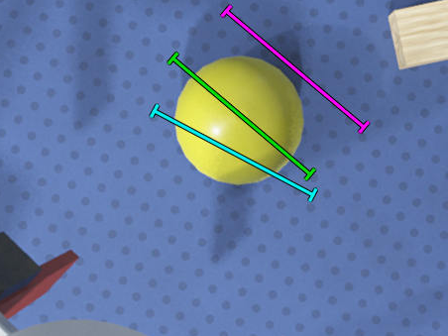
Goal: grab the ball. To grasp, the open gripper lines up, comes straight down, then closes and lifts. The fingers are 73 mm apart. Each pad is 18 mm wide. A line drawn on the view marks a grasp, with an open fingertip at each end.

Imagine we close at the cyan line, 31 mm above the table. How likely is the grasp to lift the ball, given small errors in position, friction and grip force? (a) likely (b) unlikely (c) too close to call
a
